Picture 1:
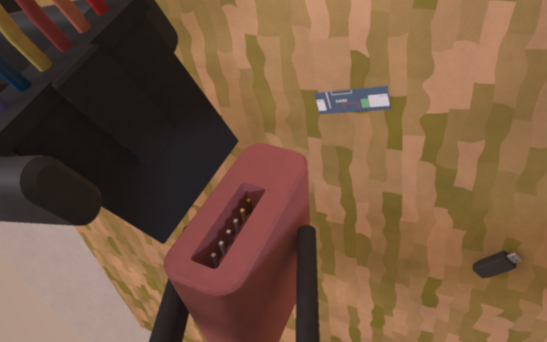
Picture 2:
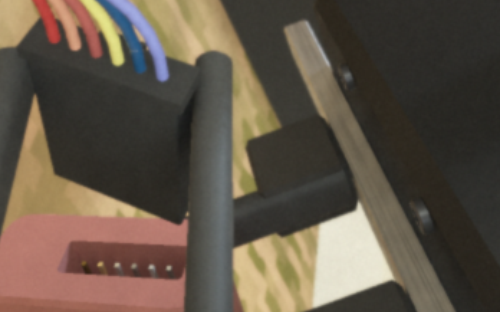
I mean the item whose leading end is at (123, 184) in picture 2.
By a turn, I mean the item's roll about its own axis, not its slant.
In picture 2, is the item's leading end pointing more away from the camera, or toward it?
Away
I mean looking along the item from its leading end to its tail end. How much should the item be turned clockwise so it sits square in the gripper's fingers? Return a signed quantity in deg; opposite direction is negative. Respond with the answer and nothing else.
+22
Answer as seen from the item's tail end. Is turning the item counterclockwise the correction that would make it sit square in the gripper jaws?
Yes
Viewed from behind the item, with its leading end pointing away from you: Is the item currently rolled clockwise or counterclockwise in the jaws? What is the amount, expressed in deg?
Clockwise, 22°
